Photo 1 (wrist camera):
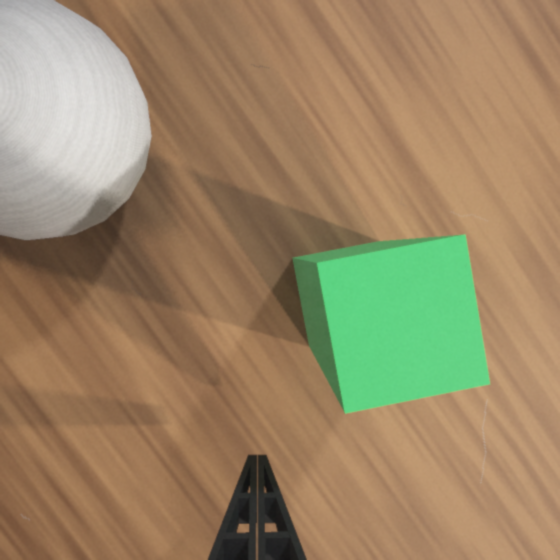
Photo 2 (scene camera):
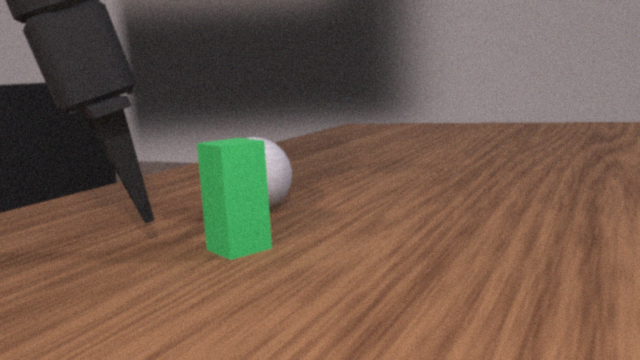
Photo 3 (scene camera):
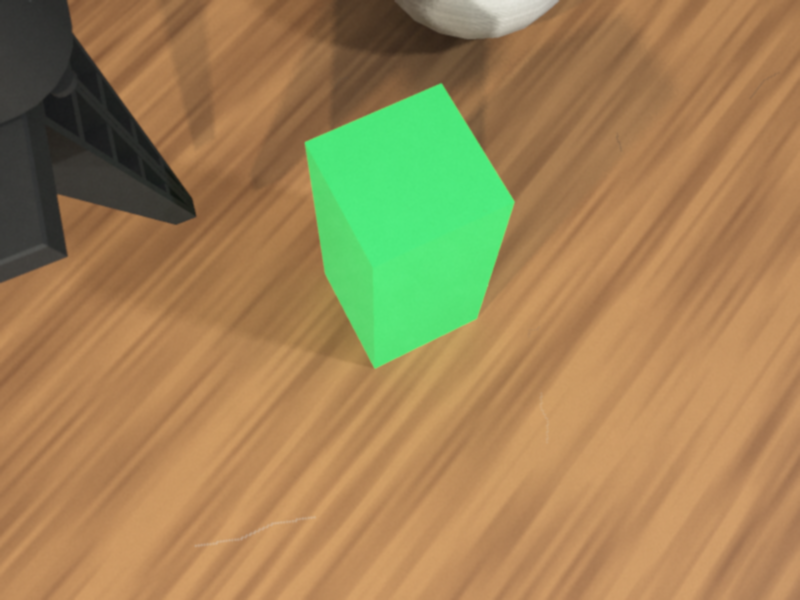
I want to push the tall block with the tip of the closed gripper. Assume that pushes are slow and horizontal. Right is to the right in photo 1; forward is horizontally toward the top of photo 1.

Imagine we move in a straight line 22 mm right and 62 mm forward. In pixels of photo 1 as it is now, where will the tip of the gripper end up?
(331, 256)

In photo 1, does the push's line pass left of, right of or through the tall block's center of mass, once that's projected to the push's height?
Left of it

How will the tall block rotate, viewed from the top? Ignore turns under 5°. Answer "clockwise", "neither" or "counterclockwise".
clockwise
